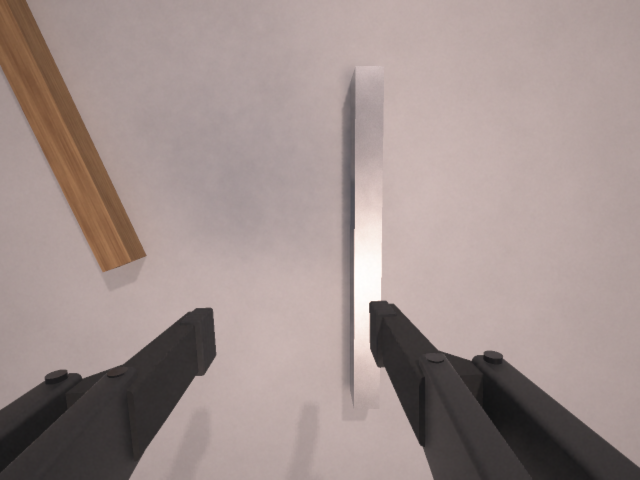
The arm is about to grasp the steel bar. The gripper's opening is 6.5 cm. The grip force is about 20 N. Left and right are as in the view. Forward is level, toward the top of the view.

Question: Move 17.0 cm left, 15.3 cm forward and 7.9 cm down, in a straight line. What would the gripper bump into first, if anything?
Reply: Nothing
